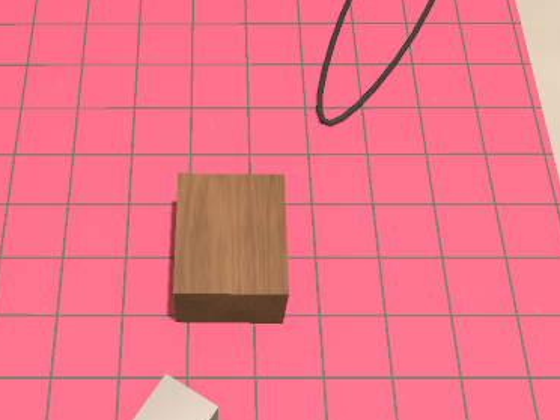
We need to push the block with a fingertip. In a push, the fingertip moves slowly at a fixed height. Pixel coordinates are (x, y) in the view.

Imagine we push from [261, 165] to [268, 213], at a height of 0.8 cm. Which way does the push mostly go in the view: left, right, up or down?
down

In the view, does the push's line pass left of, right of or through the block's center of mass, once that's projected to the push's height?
Right of it

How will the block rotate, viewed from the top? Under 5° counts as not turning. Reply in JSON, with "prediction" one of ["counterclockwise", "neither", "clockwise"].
{"prediction": "clockwise"}
